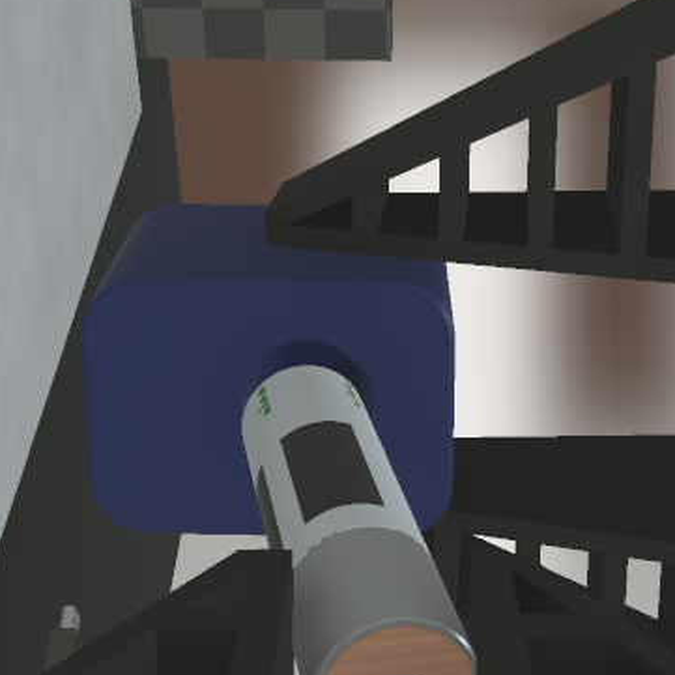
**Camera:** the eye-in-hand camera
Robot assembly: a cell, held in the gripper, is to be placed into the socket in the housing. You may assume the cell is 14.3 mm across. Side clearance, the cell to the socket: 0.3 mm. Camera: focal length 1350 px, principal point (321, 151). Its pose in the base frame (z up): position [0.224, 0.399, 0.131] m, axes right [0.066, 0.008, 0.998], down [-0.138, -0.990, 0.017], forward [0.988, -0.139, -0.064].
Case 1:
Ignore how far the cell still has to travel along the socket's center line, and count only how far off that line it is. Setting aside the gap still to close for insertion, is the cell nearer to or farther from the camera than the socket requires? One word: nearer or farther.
nearer
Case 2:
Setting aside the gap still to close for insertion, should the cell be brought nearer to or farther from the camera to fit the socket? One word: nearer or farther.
farther
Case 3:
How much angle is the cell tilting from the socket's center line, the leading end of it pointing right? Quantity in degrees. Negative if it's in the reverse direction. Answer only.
-12
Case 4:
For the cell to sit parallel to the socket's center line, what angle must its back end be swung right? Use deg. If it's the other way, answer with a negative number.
-12
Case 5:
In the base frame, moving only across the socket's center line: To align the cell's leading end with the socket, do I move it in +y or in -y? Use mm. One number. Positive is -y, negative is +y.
2.4
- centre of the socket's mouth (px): (307, 400)
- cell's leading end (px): (303, 421)
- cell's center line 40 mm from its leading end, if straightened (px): (276, 631)
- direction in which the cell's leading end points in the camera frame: [-0.16, -0.25, 0.95]
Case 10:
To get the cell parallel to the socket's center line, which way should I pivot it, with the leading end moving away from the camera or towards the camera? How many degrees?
towards, 2°
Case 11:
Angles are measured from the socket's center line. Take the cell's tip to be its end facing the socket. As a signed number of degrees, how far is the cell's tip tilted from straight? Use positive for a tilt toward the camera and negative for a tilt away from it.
-2°
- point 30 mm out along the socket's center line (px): (290, 529)
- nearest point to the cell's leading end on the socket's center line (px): (302, 440)
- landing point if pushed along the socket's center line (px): (308, 382)
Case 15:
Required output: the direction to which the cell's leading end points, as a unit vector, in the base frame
[0.97, 0.12, -0.23]
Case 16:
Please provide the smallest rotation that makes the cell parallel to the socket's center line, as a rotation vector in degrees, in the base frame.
[2, -12, 0]
